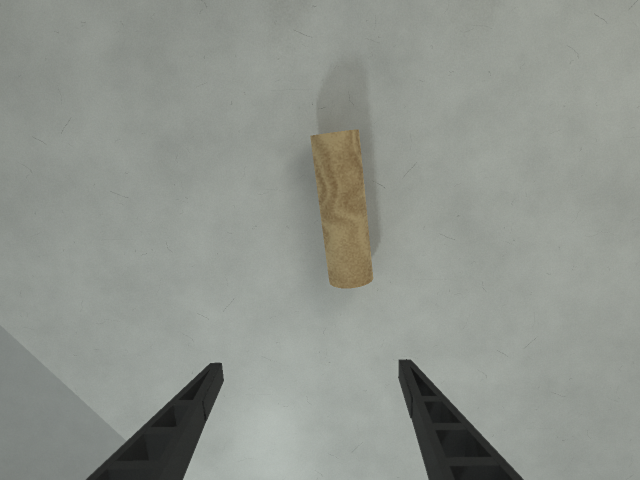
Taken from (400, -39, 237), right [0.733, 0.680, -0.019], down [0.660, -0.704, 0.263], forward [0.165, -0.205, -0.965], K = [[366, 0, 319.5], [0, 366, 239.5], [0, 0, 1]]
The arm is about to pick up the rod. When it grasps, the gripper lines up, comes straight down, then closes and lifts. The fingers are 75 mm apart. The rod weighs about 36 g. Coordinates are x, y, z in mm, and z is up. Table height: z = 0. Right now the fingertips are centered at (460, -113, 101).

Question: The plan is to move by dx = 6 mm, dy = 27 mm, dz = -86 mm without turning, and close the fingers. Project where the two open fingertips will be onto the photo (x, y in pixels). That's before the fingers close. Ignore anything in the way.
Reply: (292, 269) and (409, 266)

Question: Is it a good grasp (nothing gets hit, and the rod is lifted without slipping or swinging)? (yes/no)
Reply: yes

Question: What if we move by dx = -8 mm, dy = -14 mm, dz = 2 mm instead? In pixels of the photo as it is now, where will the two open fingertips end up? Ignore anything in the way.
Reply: (187, 384) and (362, 381)

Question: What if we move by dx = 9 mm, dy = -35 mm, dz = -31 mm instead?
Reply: (211, 388) and (351, 386)

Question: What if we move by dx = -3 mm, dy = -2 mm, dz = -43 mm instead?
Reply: (238, 322) and (376, 319)

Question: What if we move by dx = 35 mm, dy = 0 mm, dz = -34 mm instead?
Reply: (291, 371) and (431, 369)

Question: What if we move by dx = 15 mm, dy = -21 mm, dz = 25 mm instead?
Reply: (202, 469) and (398, 467)

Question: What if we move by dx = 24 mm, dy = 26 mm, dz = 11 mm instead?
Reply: (303, 383) and (494, 379)

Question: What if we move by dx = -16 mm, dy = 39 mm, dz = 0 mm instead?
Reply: (252, 286) and (441, 281)

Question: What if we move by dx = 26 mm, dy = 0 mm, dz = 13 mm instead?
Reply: (263, 428) and (448, 425)
